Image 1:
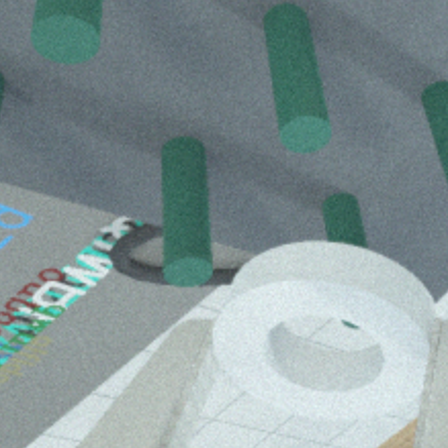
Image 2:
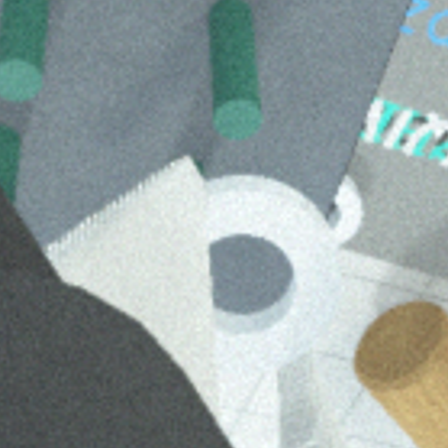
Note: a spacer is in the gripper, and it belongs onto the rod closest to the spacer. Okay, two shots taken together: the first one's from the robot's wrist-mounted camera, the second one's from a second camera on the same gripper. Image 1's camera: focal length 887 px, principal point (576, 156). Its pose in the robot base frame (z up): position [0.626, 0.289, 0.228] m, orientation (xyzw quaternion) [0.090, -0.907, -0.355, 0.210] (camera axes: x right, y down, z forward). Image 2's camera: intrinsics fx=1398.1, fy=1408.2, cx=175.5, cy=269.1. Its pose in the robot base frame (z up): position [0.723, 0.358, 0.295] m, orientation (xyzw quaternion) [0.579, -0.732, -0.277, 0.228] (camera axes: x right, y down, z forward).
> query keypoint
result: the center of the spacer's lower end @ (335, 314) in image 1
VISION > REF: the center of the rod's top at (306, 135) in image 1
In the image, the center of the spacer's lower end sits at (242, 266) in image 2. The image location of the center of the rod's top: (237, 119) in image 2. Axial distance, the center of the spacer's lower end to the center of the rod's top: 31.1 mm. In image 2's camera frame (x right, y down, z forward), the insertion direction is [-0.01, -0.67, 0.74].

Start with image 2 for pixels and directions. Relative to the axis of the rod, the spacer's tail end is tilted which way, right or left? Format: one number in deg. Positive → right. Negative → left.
-1
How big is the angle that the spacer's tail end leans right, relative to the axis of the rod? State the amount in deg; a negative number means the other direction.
-1
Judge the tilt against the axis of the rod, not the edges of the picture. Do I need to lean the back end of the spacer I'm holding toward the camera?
No.
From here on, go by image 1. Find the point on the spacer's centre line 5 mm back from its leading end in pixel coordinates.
(326, 347)
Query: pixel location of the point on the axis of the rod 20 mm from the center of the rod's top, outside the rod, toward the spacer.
(324, 240)
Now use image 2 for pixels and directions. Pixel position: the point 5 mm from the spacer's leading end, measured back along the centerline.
(242, 281)
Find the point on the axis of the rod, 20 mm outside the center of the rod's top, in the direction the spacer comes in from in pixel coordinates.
(244, 209)
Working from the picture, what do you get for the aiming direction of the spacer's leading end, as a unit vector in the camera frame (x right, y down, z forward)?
[0.04, -0.38, 0.92]
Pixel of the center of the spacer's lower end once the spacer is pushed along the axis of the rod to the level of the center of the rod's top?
(231, 121)
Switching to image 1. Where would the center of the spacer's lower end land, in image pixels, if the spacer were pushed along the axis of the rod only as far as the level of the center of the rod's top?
(305, 139)
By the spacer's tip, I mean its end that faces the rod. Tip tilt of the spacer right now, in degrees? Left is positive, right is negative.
-19°
